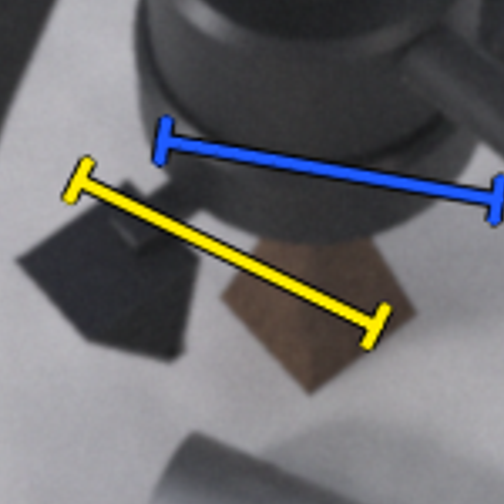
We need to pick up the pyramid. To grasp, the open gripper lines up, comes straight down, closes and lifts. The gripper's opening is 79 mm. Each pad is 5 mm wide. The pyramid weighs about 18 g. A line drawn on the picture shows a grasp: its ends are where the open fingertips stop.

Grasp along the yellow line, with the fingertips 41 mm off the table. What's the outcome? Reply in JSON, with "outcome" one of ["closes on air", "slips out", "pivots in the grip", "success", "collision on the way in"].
{"outcome": "closes on air"}
